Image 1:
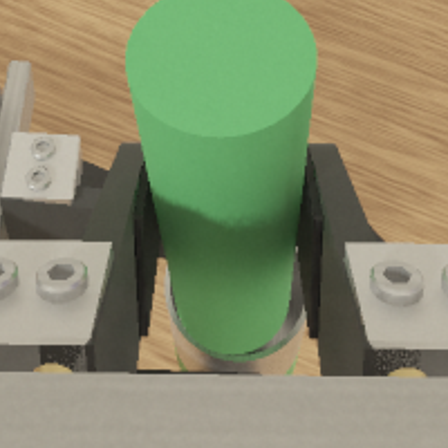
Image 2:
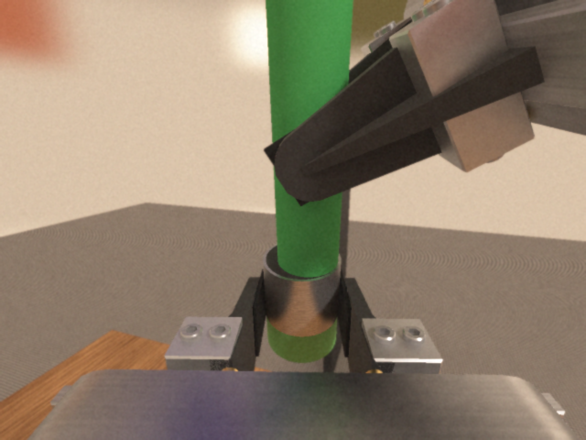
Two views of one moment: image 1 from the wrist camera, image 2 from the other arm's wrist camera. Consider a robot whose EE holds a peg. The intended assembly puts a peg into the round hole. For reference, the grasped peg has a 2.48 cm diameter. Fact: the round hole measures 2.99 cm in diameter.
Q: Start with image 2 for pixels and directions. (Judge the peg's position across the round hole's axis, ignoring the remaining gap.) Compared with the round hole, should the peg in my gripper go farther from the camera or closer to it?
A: It should go farther from the camera.

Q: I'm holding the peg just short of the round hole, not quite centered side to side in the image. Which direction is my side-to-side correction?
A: Leftward.

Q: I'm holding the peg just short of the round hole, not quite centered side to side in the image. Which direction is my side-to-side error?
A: Rightward.

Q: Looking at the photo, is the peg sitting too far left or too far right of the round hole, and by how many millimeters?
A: Too far right, 2.5 mm
